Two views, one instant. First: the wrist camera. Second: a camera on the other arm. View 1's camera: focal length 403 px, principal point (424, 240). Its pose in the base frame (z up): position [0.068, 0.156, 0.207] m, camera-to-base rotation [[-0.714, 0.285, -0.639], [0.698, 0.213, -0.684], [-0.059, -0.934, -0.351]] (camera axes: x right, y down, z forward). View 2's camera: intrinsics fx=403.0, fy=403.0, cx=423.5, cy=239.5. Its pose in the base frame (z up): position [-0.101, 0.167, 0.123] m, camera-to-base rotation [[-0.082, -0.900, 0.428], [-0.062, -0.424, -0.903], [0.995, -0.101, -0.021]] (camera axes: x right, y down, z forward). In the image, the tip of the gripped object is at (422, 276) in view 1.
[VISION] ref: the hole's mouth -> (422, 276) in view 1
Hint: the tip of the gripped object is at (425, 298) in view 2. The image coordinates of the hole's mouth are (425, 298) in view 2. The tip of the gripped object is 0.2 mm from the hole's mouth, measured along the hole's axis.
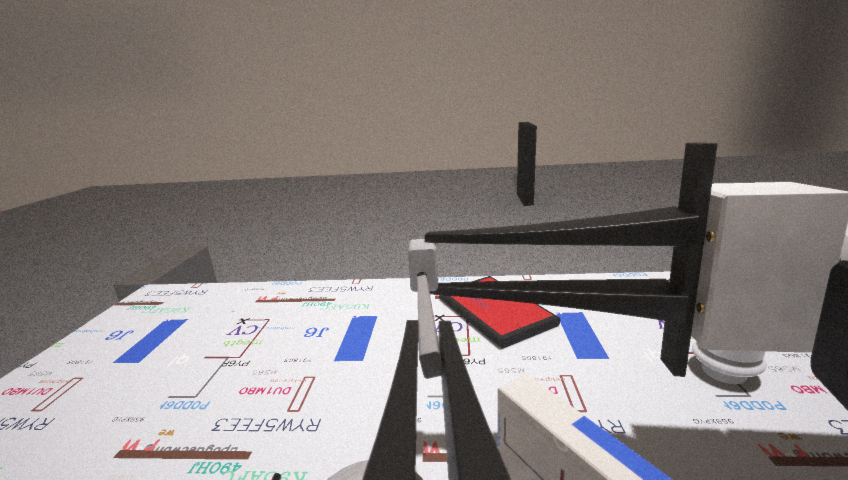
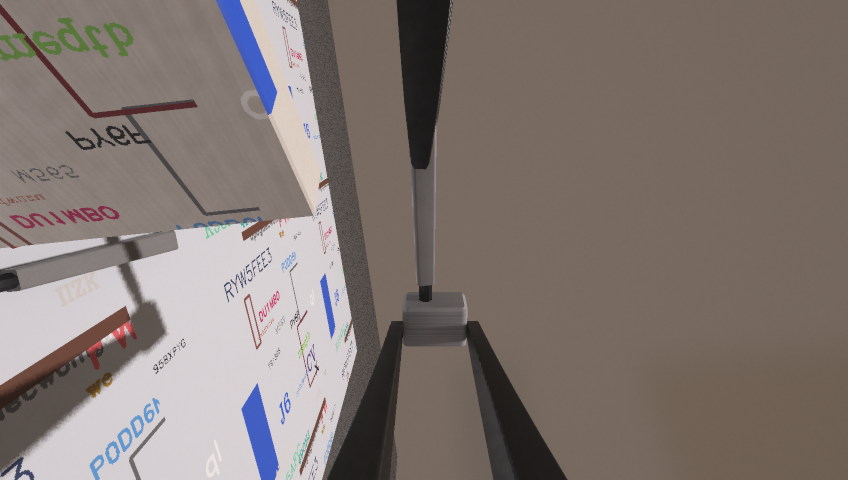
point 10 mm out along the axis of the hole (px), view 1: (422, 283)
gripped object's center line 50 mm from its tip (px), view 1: (427, 323)
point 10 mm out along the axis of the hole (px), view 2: (425, 274)
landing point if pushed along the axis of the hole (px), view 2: (425, 298)
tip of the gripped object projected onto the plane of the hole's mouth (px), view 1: (422, 276)
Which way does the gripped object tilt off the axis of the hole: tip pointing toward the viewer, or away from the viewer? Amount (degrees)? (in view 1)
toward, 1°
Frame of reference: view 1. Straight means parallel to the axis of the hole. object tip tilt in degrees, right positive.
-2
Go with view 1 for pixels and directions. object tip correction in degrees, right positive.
2
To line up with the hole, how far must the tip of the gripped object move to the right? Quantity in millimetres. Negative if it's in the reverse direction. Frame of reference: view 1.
-0.1
